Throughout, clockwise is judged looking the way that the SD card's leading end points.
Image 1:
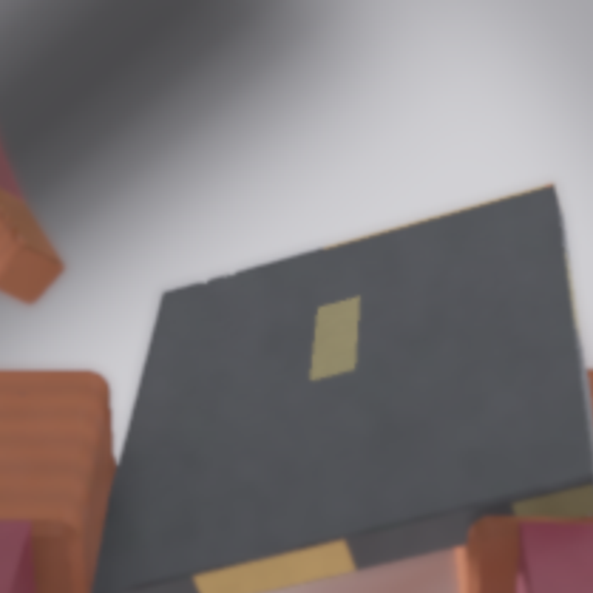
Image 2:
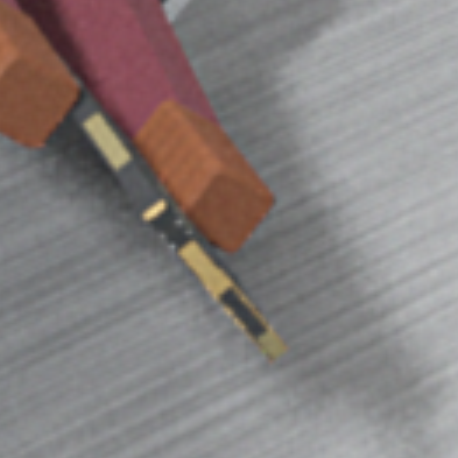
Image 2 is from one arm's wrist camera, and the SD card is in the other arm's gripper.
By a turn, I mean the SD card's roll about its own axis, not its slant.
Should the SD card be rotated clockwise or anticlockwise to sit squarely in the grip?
Clockwise
